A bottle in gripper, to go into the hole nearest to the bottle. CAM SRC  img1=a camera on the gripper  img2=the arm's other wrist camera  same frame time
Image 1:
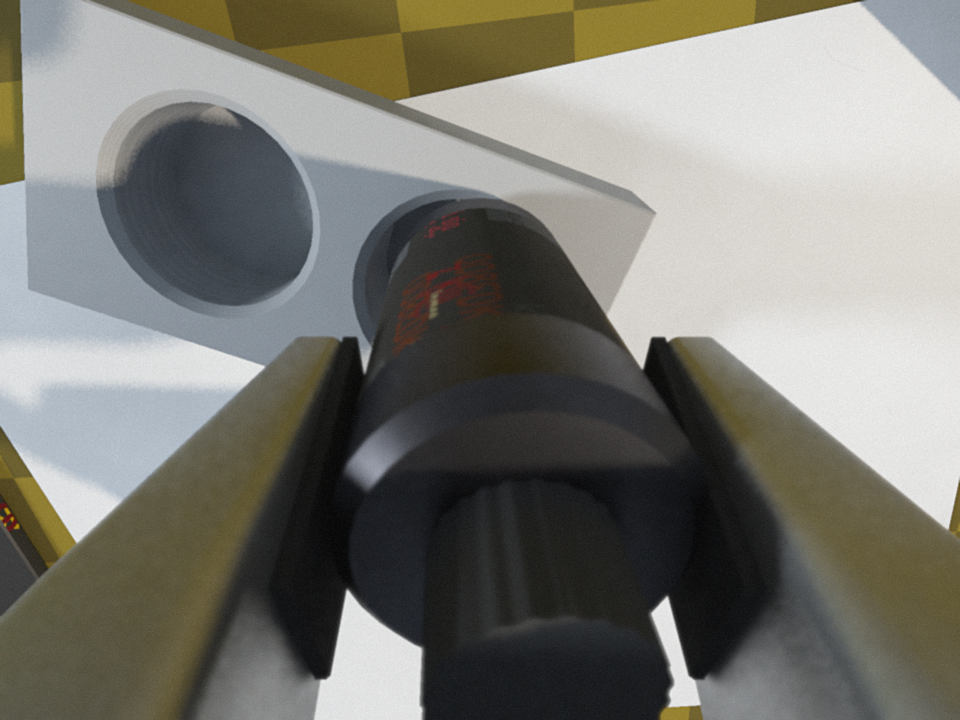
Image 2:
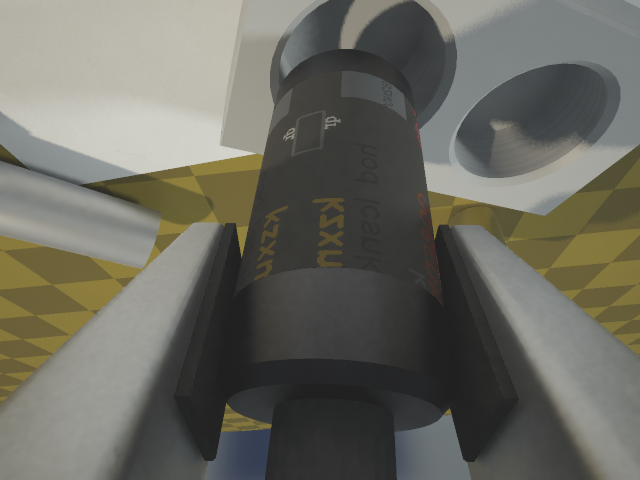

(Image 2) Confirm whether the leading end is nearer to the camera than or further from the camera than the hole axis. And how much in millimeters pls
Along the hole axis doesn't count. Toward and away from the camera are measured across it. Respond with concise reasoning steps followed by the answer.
Image 2: leading end at (344, 112), hole at (362, 84)
Image 1: leading end at (479, 283), hole at (458, 300)
Let g be the gap along the axis, d the offset away from image 2's camera, and s the offset to the right in image 2
s ≈ -5.2 mm
In image 2 it looks 4.8 mm out along the axis: 0.58 g + 0.82 d + 0.04 s = 4.8
In image 1 it looks -4.1 mm out along the axis: 0.35 g - 0.83 d + 0.44 s = -4.1
Solving: g = 3.5 mm, d = 3.6 mm
Final answer: 3.6 mm further
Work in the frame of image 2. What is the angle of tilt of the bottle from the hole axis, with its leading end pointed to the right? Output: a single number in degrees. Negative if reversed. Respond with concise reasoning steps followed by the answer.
Leading end at (344, 112)
50 mm back along its center line: (337, 304)
If it were straight, that would be at (372, 308)
The difference has a component of 32.8 px to the left
At about 6.17 px/mm, that's 32.8 / 6.17 = 5.3 mm
Its back end leans asin(5.3 / 50) = 6° that way, so its leading end points to the right
Final answer: +6
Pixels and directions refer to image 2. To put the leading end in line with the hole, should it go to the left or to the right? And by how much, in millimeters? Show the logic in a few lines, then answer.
Leading end at (344, 112), hole at (362, 84)
Gap along the axis ≈ 3.5 mm
Pushed straight in, it lands at (342, 102)
Its miss has a component of 22.2 px to the left
Scale that way ≈ 4.28 px/mm
Offset = 22.2 / 4.28 = 5.2 mm
Final answer: 5.2 mm right
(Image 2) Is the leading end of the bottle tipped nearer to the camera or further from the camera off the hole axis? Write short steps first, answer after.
If it were straight, the bottle would be seen about 38° from end-on
It's seen about 36° from end-on
Its back end leans 38 - 36 = 2° nearer to the camera, so its leading end points further from the camera
Final answer: further
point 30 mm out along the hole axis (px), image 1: (440, 368)
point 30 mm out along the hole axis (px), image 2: (381, 180)
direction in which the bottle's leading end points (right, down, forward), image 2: [0.06, -0.81, 0.58]
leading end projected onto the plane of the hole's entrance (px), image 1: (480, 277)
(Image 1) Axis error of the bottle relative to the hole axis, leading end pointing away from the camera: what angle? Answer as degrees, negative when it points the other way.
0
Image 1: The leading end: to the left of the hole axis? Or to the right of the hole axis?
right
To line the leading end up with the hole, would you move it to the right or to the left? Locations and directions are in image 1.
left
